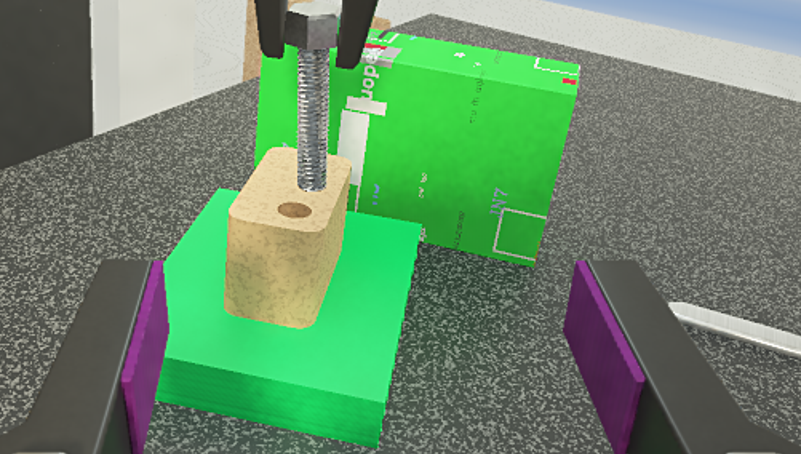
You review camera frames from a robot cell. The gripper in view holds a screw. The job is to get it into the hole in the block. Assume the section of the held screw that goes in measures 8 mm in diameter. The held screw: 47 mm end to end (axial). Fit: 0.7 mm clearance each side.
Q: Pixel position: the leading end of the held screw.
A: (312, 185)
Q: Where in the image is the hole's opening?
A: (294, 210)
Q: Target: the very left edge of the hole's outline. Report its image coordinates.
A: (277, 208)
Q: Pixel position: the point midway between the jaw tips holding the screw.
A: (309, 60)
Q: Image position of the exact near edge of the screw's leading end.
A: (311, 192)
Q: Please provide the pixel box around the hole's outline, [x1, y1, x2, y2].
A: [277, 202, 311, 218]
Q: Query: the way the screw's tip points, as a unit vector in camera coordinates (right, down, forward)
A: [-0.01, 0.88, 0.48]
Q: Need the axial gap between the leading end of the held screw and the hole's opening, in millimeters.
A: 8.3 mm
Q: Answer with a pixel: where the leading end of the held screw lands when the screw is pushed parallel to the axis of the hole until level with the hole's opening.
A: (309, 213)
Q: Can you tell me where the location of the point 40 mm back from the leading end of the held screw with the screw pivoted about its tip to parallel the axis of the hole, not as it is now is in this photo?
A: (327, 35)
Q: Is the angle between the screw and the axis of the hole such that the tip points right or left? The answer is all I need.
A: right
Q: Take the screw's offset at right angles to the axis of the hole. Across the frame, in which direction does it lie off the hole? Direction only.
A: right
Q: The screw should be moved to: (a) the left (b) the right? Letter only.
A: a
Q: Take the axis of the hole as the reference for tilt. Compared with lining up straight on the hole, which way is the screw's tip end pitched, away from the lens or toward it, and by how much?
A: Away from the lens, 2°
